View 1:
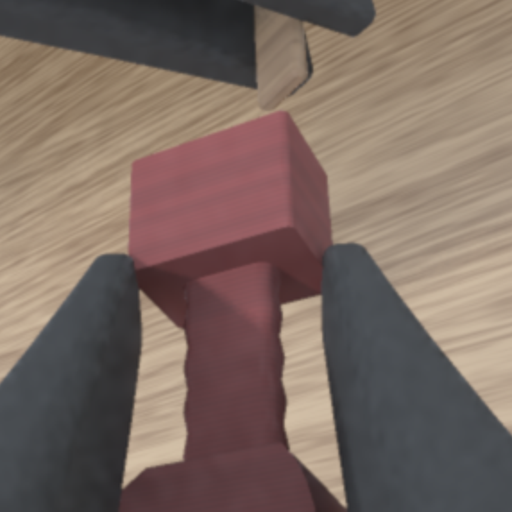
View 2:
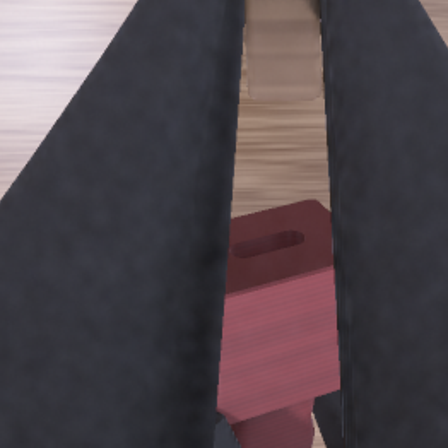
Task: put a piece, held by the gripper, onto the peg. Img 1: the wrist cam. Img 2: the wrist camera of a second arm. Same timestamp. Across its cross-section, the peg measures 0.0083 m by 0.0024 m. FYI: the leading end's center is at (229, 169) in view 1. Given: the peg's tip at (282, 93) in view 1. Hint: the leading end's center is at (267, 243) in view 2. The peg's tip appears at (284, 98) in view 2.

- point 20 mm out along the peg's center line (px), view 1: (290, 220)
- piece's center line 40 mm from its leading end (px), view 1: (236, 488)
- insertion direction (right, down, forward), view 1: [0.05, -0.85, 0.52]
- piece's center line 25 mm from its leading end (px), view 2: (270, 430)
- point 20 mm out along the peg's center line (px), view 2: (289, 254)
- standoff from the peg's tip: 14 mm
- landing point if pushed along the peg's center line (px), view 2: (263, 125)
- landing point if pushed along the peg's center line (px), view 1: (227, 81)
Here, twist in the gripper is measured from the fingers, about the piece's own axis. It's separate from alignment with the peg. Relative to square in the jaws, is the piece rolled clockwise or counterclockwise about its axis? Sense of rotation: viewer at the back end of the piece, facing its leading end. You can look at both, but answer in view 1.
counterclockwise
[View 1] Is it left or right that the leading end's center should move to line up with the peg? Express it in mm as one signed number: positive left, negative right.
-7
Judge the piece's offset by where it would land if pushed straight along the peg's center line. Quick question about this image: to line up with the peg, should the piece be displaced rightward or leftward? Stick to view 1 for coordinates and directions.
It should be displaced rightward.
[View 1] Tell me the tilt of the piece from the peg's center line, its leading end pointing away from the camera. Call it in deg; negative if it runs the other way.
-1.4
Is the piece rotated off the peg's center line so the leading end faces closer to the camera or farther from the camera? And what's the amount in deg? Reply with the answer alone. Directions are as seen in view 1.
closer, 1.4°
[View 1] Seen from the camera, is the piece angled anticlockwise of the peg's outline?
No
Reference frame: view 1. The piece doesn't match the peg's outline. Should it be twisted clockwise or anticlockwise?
anticlockwise
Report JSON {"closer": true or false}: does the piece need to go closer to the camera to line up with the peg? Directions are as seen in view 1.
{"closer": false}
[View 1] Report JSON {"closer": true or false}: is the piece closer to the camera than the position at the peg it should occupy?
{"closer": true}
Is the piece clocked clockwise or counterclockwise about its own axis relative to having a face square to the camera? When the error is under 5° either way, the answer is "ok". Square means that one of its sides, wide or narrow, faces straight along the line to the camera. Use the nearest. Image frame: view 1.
counterclockwise
